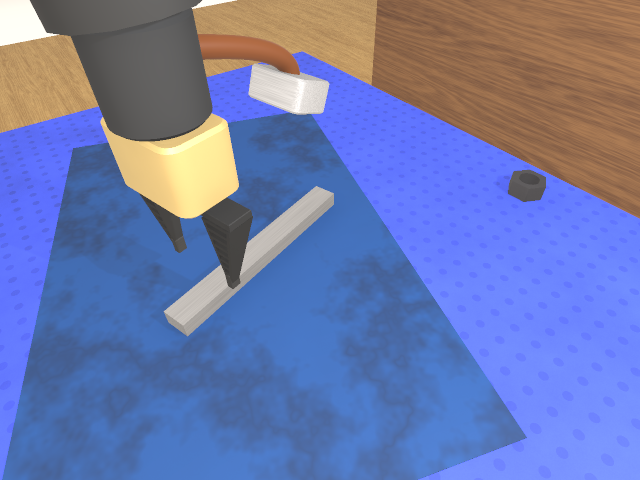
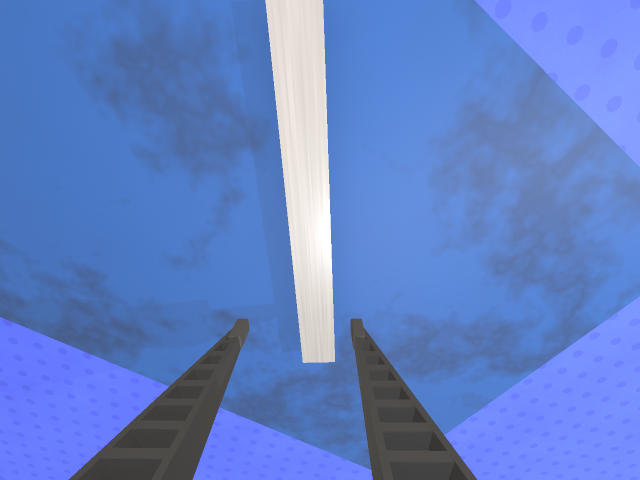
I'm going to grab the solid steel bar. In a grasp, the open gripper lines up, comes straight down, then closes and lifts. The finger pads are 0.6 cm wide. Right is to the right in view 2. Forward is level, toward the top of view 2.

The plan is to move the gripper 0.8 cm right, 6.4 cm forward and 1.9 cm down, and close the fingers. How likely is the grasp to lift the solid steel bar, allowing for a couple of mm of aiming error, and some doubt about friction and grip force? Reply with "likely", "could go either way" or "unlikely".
likely

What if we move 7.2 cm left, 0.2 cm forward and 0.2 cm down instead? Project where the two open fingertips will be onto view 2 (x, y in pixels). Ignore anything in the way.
(127, 316) and (226, 316)
